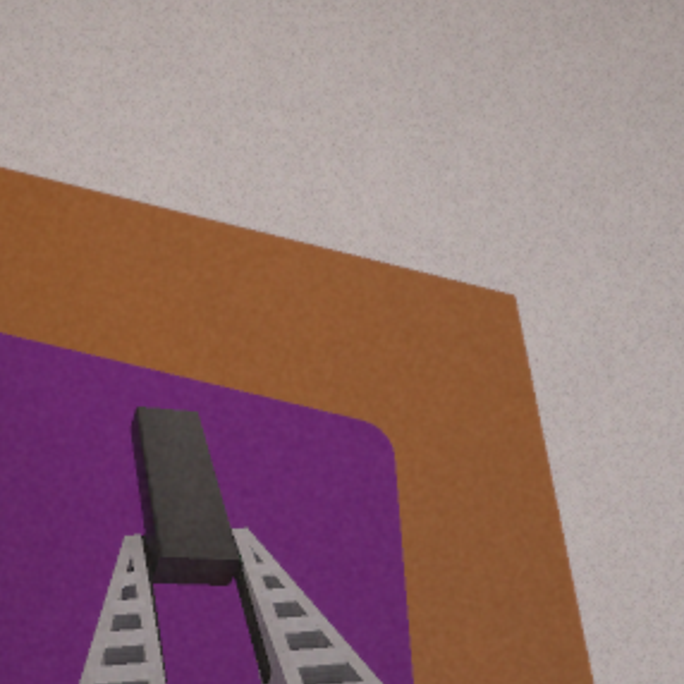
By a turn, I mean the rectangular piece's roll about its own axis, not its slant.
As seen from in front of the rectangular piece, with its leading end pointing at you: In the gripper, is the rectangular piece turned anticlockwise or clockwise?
Anticlockwise
